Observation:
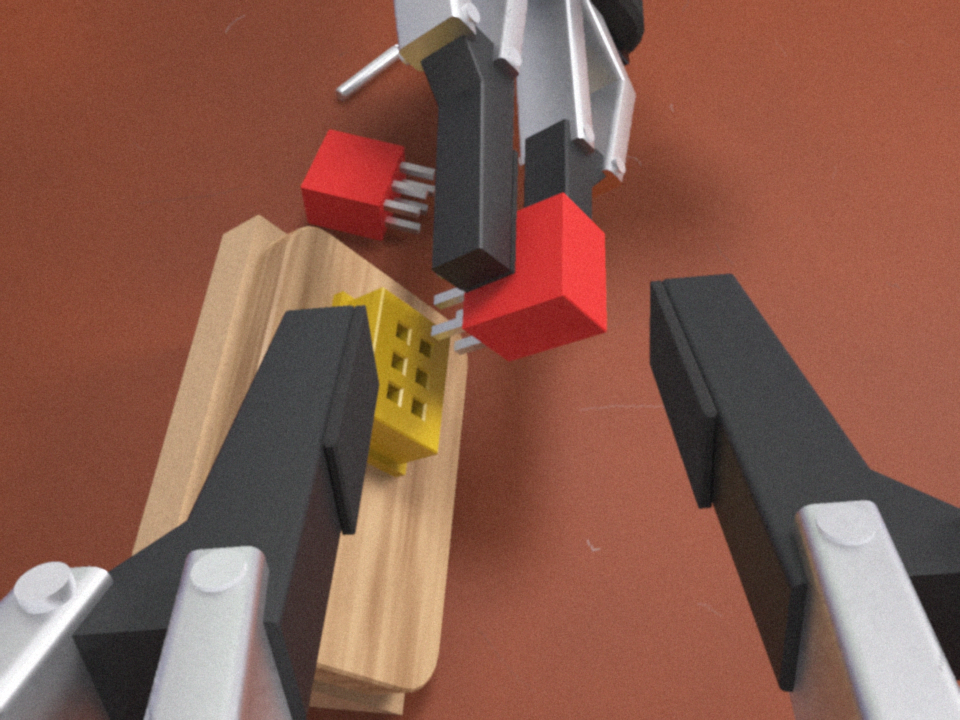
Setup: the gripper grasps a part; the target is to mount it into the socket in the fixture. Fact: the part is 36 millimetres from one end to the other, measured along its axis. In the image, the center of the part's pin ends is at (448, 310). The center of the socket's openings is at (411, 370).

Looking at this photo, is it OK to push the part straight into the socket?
Not yet. Roll the part 3 deg clockwise, as seen from its tail end. Move the part 9.8 mm toward the bottom of the picture and 6.9 mm toward the viewer. Then push it straight in.
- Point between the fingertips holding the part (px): (515, 302)
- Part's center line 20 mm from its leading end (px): (521, 284)
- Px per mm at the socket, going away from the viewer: 2.8
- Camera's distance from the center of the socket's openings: 20.5 cm
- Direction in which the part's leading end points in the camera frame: [-0.80, 0.25, 0.54]
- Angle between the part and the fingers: 91 deg
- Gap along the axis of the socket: 10.8 mm
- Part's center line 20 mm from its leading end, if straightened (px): (519, 283)
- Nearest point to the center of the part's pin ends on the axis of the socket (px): (446, 357)
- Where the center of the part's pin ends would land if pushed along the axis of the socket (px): (413, 323)
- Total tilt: 2 deg
